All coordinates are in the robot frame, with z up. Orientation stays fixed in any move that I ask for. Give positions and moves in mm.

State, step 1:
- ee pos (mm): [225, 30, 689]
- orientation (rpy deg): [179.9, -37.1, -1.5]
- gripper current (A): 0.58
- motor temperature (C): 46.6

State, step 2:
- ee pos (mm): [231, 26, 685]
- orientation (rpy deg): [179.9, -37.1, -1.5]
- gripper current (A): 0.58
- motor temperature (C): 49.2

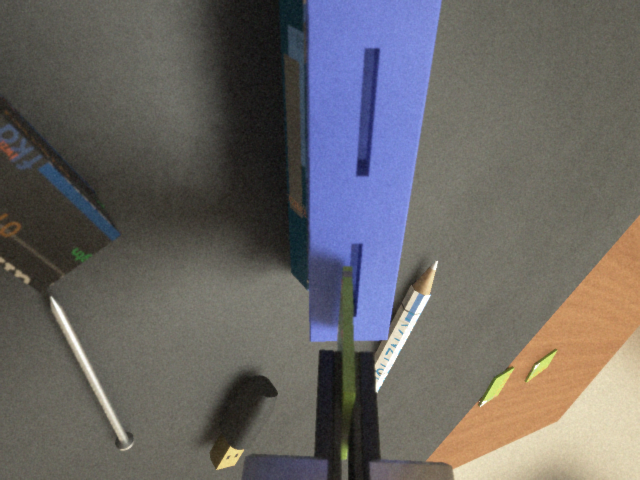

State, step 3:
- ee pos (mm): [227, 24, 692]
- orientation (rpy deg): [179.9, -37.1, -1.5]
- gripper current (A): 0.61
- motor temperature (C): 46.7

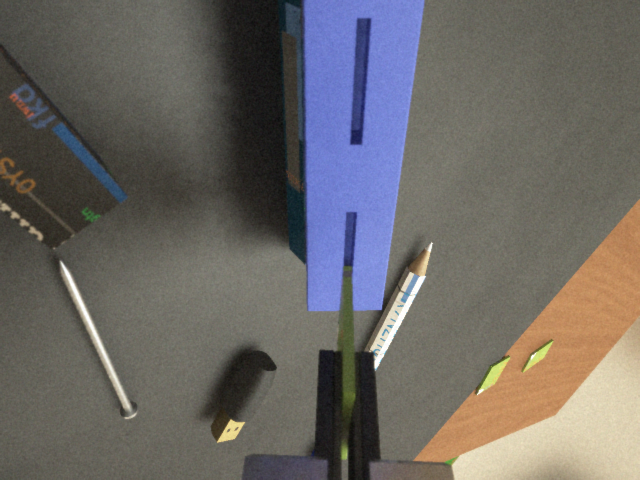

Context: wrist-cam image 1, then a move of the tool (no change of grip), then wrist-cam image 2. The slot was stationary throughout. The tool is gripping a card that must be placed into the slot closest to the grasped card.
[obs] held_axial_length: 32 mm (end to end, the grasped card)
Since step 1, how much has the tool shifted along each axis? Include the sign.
[2, -6, 3]
